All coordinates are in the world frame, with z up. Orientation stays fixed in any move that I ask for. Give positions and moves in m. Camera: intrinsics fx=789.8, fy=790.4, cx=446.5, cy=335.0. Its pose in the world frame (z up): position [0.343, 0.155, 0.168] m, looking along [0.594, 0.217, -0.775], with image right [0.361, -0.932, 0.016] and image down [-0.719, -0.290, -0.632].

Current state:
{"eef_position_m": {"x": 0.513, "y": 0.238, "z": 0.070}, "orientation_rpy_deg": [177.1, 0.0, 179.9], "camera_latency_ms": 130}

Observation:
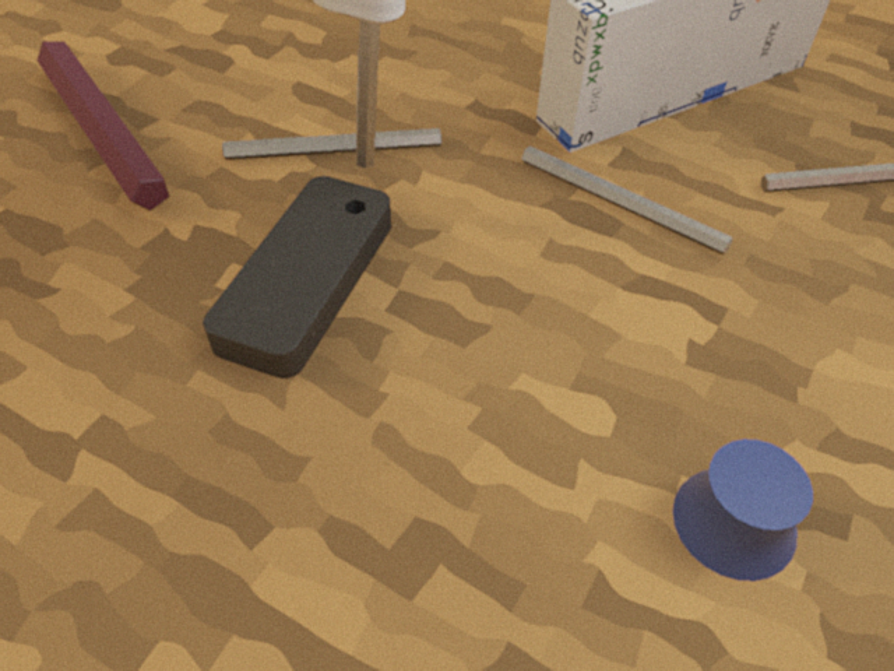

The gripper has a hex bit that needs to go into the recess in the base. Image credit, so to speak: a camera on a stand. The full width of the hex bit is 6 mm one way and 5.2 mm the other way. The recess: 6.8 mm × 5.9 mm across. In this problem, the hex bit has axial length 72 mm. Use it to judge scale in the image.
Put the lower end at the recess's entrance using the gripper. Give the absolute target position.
{"x": 0.503, "y": 0.237, "z": 0.062}

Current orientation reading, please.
[177.1, 0.0, 179.9]

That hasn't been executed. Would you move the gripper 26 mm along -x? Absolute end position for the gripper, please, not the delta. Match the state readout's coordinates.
{"x": 0.487, "y": 0.238, "z": 0.070}
